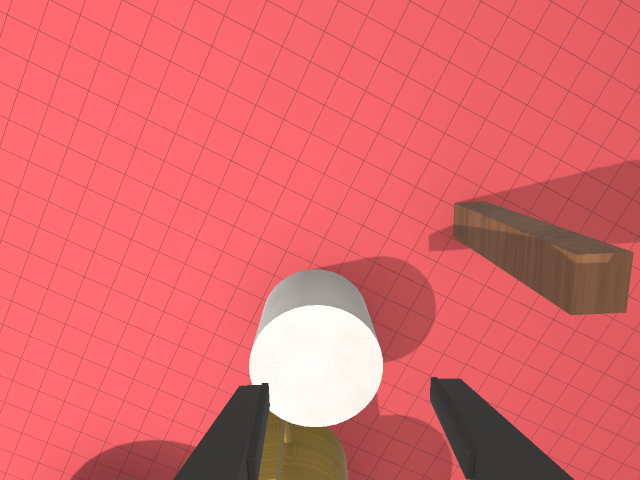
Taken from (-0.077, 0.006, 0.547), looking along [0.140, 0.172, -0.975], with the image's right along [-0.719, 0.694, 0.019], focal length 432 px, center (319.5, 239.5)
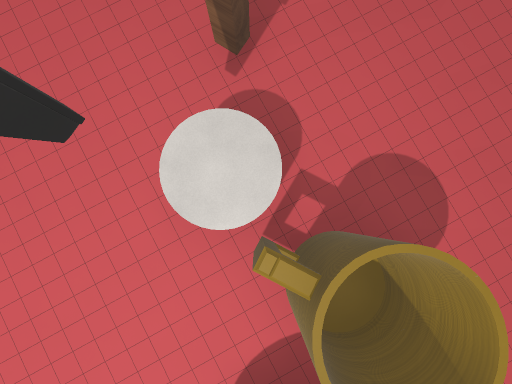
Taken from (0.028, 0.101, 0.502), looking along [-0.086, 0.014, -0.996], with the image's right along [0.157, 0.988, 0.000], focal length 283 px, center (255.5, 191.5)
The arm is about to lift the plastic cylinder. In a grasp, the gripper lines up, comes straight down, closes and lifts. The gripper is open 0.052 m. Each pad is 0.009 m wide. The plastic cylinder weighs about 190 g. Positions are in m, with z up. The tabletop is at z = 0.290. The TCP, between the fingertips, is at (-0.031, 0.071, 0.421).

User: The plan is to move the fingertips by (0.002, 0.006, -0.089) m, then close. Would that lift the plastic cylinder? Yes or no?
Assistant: No

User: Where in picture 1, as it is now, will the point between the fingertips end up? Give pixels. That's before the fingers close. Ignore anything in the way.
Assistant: (339, 306)

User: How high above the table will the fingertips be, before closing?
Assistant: 0.042 m

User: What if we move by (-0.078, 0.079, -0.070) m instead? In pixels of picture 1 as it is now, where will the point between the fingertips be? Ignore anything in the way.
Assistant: (563, 313)

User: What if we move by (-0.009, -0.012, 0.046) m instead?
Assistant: (362, 450)
